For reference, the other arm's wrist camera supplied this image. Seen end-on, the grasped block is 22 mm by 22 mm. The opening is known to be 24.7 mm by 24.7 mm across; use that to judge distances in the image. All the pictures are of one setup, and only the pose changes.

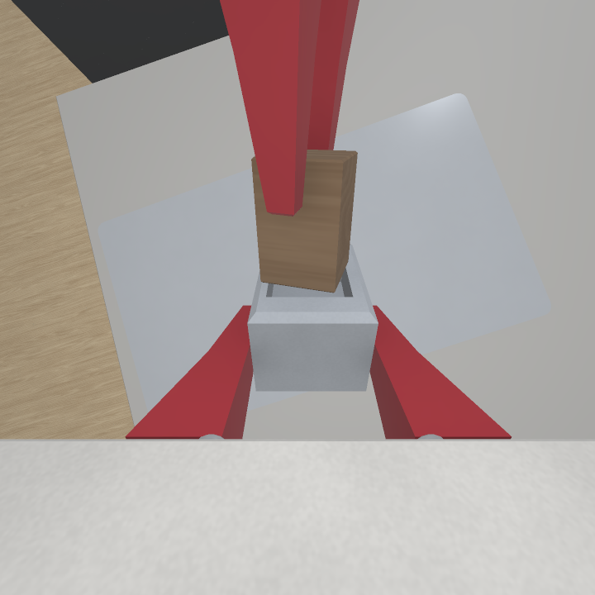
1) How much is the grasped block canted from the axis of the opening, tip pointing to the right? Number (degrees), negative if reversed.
0
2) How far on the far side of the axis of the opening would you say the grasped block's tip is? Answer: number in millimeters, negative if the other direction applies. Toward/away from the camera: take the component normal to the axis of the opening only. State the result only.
0
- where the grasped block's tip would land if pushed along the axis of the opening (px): [307, 275]

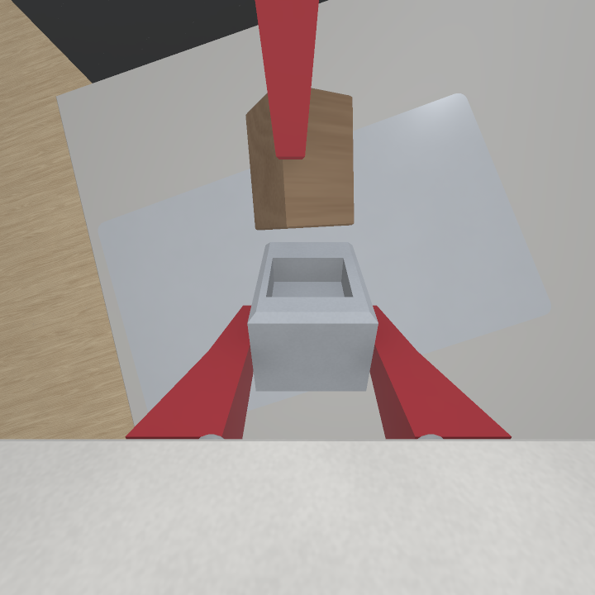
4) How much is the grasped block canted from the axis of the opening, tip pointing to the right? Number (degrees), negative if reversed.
3
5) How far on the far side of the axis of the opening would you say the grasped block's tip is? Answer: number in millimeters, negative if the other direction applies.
5
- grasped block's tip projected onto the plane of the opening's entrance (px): [302, 267]

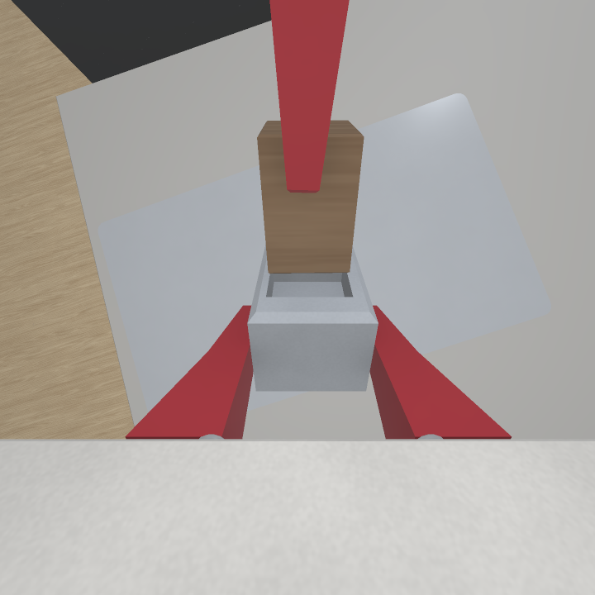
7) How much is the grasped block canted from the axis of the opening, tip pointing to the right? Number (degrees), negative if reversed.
0
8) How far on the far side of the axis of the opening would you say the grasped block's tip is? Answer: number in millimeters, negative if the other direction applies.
-1
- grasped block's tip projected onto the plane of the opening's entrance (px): [307, 277]

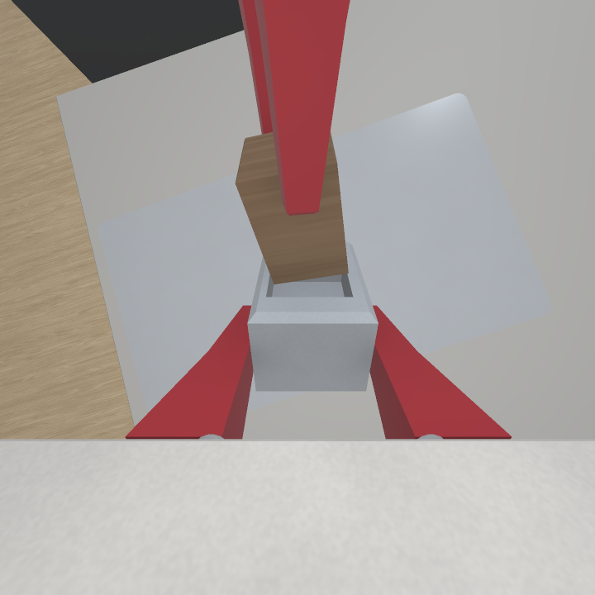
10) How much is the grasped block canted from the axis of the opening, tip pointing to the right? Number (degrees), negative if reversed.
10
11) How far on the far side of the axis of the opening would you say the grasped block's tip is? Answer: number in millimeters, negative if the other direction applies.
3
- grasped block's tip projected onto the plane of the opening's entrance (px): [309, 270]

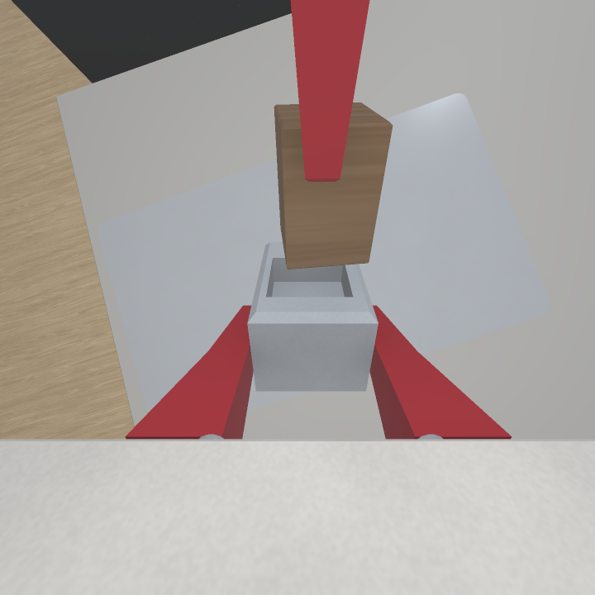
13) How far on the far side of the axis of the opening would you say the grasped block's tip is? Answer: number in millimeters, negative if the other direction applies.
-1
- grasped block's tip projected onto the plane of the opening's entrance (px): [319, 278]

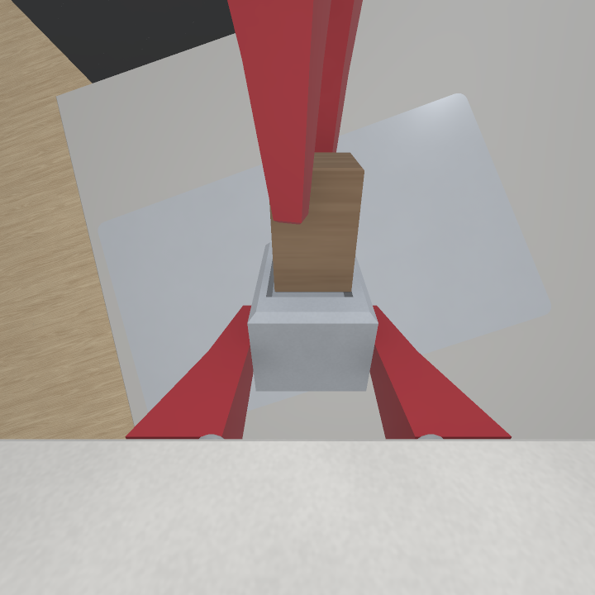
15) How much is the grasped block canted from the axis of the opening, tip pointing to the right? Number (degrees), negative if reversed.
0
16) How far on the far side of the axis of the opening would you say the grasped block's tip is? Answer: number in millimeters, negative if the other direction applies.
1
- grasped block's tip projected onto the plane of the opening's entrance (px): [311, 274]

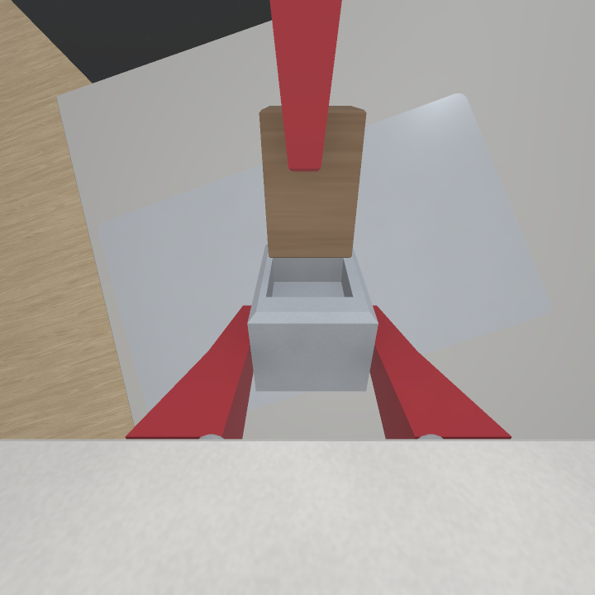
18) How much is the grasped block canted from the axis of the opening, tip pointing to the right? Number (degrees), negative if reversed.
0
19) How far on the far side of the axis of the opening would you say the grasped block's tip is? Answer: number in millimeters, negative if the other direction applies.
0
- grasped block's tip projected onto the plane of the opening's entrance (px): [308, 275]

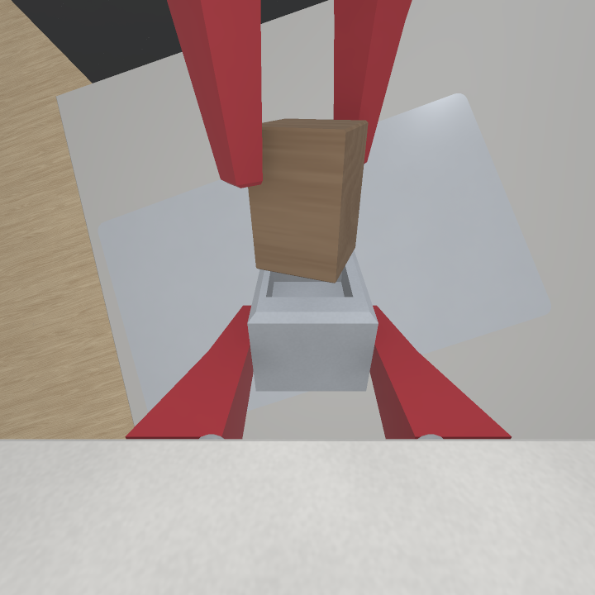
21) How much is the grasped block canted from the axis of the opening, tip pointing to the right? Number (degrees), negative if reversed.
0
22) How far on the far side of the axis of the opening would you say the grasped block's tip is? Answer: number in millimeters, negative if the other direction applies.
-6
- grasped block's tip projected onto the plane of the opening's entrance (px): [308, 284]
